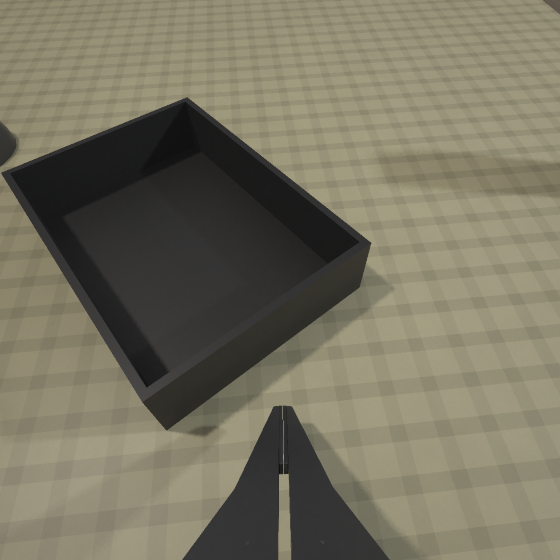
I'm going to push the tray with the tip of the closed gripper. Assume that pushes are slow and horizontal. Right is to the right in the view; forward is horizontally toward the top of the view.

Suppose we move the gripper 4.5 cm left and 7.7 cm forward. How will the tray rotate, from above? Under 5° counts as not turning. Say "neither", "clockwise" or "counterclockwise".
neither
